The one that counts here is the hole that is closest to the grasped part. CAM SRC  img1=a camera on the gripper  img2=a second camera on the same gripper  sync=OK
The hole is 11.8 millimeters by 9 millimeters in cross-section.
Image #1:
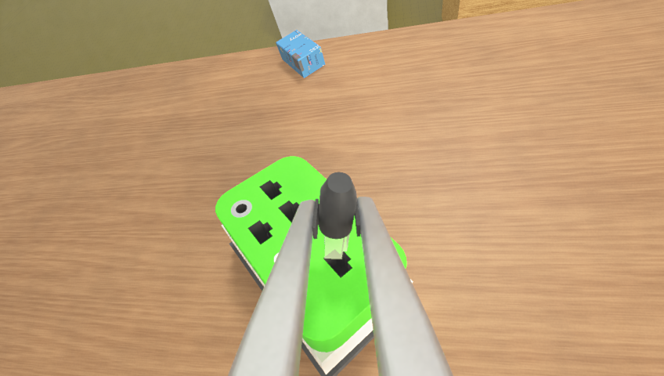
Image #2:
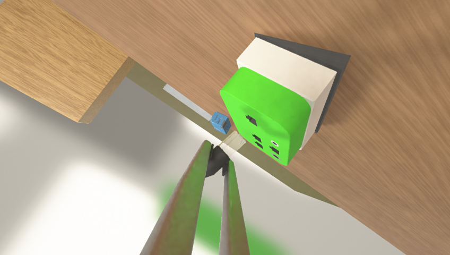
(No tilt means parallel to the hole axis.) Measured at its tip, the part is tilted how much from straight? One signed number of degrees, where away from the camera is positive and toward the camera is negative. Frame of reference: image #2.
-3°
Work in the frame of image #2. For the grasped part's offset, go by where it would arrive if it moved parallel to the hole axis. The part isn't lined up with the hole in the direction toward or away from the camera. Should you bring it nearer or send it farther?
Nearer
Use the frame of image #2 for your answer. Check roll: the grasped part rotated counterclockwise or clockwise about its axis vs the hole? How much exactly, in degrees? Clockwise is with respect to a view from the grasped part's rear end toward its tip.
clockwise, 38 degrees
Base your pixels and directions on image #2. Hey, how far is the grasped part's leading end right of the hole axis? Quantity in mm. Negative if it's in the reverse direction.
1
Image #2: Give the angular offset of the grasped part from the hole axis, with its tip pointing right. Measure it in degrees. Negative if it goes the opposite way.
9
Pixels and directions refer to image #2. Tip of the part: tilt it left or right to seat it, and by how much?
Left by 9°
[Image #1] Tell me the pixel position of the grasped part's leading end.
(332,246)
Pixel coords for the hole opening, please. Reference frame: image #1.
(337,263)
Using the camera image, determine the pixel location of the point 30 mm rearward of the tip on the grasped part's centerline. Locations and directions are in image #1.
(338,194)
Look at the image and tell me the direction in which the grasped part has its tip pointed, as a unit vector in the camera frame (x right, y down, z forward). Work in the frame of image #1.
[-0.06, 0.69, 0.72]
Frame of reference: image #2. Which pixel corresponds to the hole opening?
(252,120)
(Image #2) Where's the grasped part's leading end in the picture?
(241,136)
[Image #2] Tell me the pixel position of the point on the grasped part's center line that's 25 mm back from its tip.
(212,162)
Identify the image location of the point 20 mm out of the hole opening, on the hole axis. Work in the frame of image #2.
(233,143)
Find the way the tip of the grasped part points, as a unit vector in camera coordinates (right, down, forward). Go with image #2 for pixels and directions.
[0.74, -0.66, 0.08]
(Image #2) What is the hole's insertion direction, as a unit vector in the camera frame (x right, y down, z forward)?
[0.63, -0.76, 0.15]
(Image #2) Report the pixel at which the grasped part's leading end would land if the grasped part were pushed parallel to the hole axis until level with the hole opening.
(252,121)
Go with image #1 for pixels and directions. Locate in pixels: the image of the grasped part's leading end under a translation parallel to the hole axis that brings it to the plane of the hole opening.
(334,260)
